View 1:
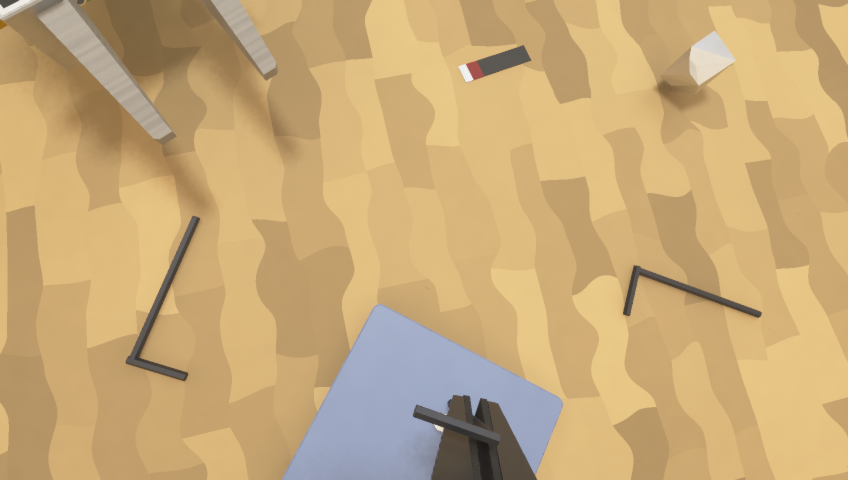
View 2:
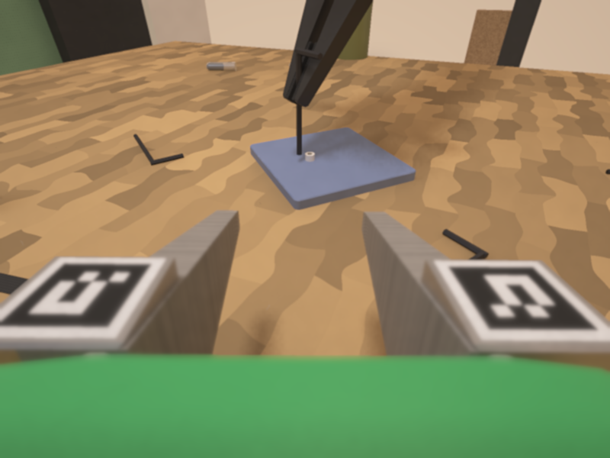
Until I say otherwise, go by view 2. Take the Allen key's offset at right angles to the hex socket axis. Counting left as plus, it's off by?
7.1 mm

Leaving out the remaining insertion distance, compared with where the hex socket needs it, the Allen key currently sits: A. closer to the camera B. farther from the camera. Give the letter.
A

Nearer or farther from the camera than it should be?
nearer

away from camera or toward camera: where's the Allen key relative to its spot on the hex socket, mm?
toward camera, 3.4 mm
